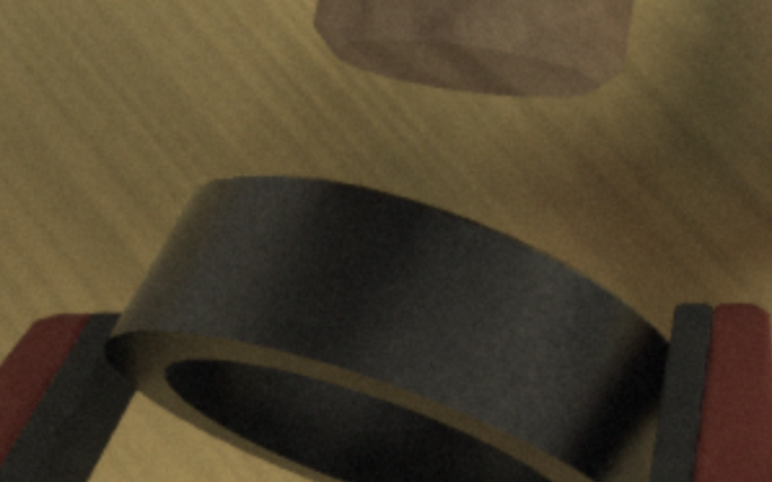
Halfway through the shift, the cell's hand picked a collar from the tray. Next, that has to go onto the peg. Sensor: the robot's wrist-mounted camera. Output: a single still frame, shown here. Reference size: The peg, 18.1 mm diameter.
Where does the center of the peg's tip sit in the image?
[468, 70]
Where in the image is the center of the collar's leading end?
[439, 300]
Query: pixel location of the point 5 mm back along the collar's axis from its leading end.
[403, 383]
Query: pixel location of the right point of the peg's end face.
[597, 88]
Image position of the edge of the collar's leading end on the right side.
[681, 386]
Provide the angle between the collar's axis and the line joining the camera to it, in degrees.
73.6 degrees
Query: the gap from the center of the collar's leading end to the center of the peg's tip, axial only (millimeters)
13 mm
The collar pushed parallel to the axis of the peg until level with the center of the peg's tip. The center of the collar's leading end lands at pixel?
[476, 79]
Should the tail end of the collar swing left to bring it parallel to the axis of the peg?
no
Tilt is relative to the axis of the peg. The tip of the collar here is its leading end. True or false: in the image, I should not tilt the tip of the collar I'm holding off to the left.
False
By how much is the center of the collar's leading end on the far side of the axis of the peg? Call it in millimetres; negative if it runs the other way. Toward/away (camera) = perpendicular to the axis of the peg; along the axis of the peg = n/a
3
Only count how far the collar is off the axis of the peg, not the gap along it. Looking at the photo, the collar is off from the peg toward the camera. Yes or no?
No
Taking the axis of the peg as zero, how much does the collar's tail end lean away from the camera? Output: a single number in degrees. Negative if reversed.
-15.0
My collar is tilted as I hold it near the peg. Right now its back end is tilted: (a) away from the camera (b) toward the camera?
b
